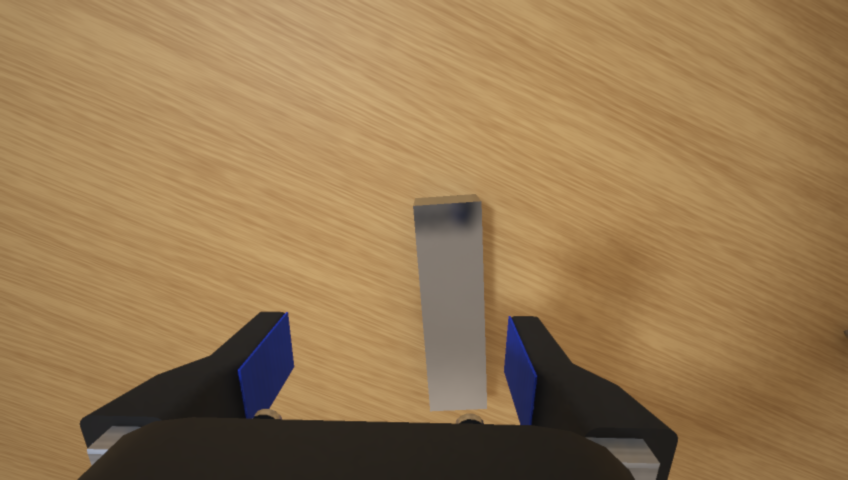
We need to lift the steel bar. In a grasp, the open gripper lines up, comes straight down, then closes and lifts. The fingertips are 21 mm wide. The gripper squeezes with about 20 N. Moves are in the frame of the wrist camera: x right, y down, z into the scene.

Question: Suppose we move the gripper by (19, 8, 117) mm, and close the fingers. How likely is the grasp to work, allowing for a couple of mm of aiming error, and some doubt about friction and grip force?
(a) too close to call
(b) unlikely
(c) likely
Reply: c

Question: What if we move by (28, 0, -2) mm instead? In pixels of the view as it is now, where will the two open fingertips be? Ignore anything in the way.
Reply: (377, 341) and (596, 345)

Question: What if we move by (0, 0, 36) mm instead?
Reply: (323, 315) and (486, 318)
